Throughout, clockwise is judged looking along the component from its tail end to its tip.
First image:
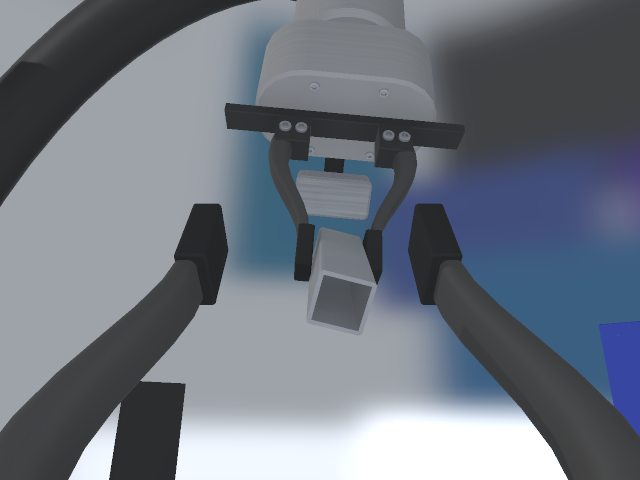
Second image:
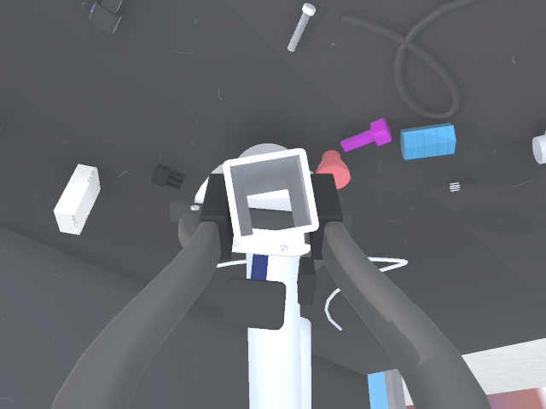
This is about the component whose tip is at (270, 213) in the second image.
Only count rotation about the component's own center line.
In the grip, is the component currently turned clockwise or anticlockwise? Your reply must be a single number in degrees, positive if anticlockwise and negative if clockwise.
9.7
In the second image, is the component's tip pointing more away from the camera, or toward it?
Away
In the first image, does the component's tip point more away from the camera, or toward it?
Toward
